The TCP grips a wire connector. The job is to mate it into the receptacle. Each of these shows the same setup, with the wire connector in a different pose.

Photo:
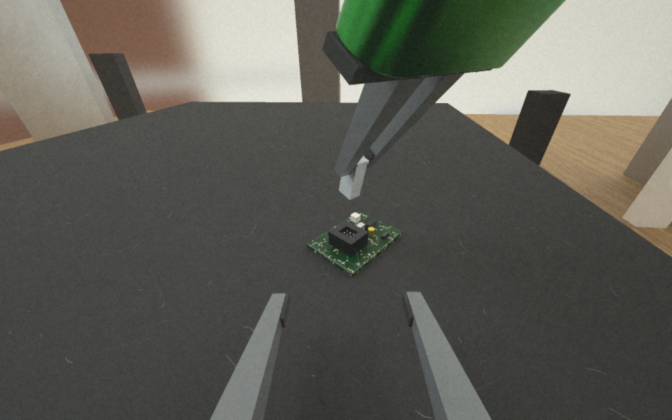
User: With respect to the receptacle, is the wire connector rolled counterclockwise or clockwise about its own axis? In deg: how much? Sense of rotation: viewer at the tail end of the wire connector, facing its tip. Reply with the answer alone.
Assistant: Clockwise, 8°

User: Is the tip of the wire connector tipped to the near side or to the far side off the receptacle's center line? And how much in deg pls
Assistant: Far side, 10°

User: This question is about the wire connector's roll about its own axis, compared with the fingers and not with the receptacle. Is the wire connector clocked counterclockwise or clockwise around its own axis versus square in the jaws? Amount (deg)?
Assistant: 0°

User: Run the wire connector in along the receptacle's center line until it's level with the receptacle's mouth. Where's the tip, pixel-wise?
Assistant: [348, 231]

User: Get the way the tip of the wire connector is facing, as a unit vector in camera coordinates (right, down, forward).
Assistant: [-0.13, 0.73, 0.67]

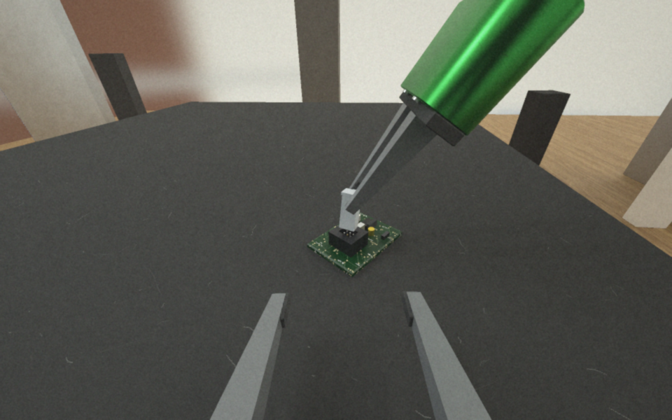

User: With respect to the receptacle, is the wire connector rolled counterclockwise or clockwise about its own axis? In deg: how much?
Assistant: Counterclockwise, 20°

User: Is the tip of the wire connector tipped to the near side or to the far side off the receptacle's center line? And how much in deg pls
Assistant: Near side, 7°

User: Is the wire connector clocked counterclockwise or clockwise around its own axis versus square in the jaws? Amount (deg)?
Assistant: Clockwise, 18°

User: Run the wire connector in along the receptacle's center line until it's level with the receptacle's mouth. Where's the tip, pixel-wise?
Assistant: [348, 231]

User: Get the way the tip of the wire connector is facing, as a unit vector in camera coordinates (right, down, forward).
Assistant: [-0.08, 0.90, 0.42]

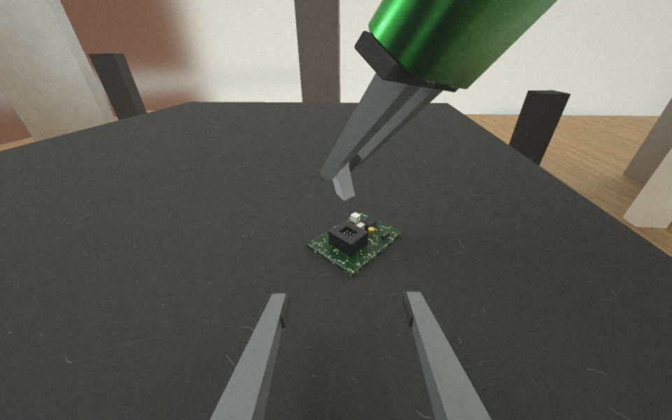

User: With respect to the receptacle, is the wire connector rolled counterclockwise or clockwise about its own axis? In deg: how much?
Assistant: Clockwise, 19°

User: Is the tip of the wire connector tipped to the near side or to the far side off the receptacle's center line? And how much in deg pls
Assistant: Far side, 11°

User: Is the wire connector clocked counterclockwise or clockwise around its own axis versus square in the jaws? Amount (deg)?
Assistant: Clockwise, 26°

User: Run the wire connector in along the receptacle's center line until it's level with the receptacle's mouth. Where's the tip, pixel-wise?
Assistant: [345, 227]

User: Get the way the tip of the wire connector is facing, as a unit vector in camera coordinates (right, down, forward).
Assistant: [0.21, 0.72, 0.66]

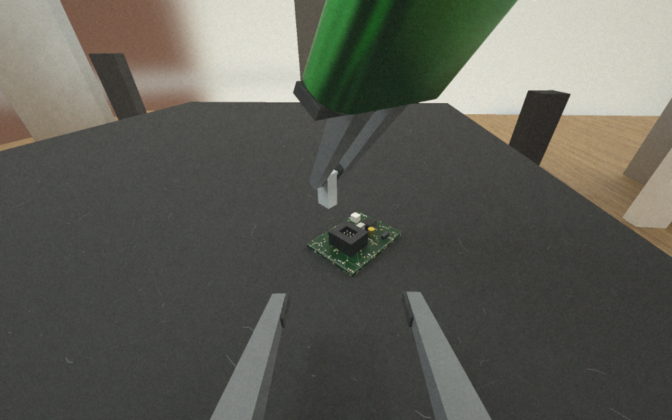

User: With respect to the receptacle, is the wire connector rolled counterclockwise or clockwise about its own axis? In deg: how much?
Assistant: Clockwise, 3°

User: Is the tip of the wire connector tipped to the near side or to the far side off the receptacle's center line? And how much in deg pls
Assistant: Far side, 3°

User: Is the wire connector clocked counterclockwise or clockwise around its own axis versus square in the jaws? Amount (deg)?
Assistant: 0°

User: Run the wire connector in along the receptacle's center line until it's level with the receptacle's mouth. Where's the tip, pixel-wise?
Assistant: [328, 221]

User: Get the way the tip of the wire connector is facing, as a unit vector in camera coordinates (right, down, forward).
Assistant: [0.02, 0.81, 0.58]

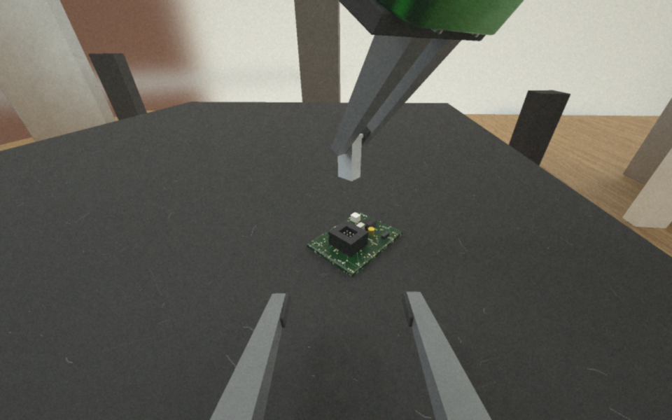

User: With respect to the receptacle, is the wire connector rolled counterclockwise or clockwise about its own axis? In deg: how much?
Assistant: 0°

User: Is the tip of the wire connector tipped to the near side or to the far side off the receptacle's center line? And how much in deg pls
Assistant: 0°

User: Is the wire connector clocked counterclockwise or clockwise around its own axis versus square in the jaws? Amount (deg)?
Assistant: 0°

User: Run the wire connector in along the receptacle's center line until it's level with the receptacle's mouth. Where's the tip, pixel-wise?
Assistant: [348, 231]

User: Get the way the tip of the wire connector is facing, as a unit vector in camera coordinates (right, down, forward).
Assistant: [0.02, 0.85, 0.53]

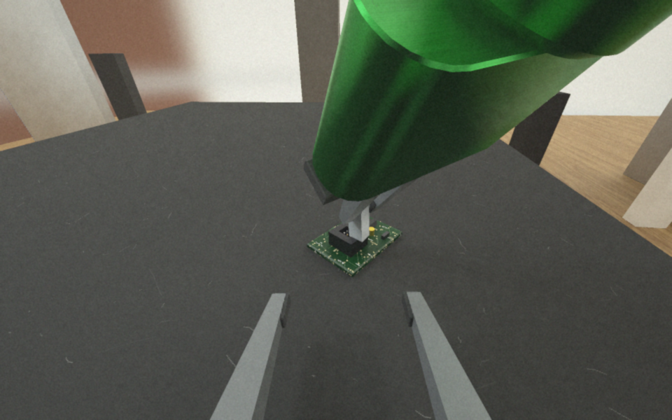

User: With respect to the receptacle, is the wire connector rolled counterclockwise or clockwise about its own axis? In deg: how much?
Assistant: Counterclockwise, 2°

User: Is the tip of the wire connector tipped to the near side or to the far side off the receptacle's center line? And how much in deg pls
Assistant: Far side, 4°

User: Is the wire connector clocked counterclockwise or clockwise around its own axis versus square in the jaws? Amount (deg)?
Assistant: Counterclockwise, 18°

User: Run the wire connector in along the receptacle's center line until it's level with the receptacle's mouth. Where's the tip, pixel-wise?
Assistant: [359, 236]

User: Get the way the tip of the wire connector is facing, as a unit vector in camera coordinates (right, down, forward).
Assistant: [0.09, 0.81, 0.59]
